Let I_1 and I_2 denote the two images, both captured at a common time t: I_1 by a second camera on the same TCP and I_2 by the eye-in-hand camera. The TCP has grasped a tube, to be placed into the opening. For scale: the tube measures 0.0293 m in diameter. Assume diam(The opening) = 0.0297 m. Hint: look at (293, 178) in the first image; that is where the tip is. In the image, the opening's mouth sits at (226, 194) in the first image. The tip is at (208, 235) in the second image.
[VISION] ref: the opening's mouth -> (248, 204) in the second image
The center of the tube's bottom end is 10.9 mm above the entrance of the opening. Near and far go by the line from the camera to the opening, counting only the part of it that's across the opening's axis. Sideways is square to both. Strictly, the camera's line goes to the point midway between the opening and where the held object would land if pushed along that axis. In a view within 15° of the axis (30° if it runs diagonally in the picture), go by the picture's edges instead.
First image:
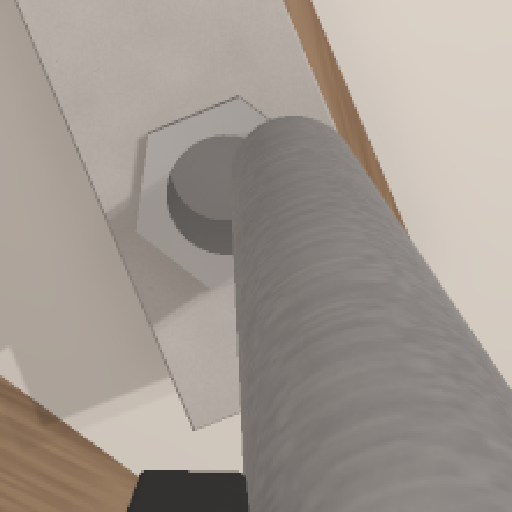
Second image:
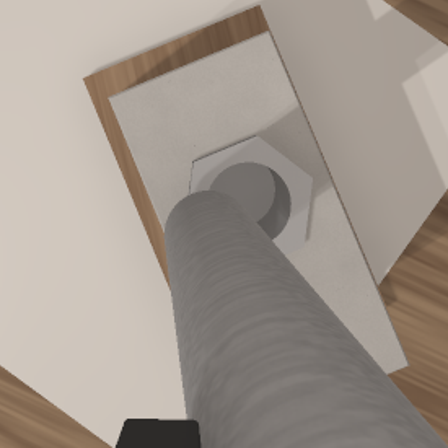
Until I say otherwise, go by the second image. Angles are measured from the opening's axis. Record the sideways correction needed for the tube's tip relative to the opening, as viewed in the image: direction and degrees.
Right, 2°
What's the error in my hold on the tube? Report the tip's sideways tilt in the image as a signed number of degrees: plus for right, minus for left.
-2°
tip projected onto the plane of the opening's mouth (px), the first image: (287, 165)
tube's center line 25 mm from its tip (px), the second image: (220, 261)
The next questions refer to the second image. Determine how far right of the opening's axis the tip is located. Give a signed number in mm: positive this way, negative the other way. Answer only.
-16.8
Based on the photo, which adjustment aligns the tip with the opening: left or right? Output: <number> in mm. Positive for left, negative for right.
-16.8
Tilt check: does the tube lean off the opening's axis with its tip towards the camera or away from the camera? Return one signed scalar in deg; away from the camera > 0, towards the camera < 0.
+1
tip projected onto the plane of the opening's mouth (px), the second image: (205, 225)
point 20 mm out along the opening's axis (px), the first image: (229, 224)
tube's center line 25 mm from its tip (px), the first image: (307, 220)
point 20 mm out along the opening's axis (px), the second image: (260, 221)
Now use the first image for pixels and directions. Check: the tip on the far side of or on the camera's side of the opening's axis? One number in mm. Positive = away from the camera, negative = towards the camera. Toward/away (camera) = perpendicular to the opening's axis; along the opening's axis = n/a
-3.3
